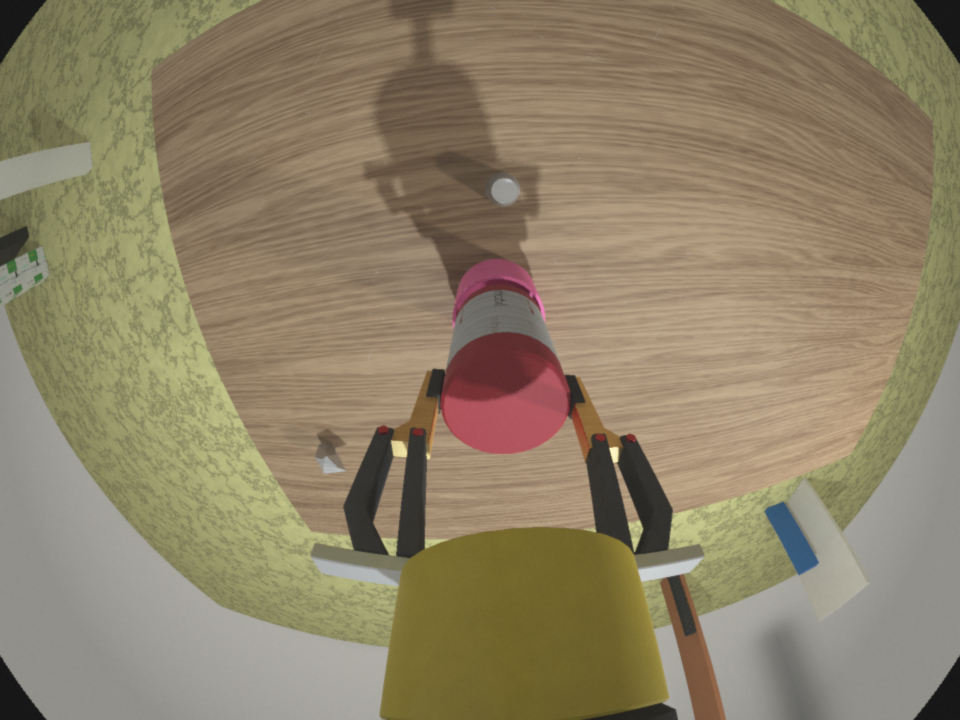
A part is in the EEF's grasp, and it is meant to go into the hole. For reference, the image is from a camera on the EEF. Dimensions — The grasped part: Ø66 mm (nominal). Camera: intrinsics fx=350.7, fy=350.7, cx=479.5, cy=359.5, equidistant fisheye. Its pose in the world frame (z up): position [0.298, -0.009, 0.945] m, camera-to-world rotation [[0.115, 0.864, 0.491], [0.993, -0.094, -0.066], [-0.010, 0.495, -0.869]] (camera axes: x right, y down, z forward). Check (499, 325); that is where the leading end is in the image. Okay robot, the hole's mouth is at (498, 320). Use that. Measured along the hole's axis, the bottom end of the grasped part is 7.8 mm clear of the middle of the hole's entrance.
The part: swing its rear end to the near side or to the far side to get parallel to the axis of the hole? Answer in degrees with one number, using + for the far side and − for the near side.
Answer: 0
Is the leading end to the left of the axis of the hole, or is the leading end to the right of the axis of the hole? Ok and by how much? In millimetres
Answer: left, 0.1 mm
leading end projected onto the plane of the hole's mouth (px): (498, 321)
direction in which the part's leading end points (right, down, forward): [0.01, -0.49, 0.87]
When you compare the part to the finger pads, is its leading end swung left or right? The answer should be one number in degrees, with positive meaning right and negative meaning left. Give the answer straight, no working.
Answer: 0
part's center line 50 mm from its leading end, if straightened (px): (502, 357)
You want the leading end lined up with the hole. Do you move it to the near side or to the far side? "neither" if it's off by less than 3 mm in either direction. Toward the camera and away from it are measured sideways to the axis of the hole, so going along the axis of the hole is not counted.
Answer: neither
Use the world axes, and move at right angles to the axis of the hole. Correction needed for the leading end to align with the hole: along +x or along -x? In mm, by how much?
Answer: -x, 0.5 mm
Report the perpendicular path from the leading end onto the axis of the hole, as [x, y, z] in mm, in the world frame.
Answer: [-0.5, 0.1, 0.0]
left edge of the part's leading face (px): (458, 329)
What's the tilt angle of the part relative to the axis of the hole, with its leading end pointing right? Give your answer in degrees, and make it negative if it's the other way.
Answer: 0
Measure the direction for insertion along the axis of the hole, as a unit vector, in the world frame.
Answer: [0.00, 0.00, -1.00]
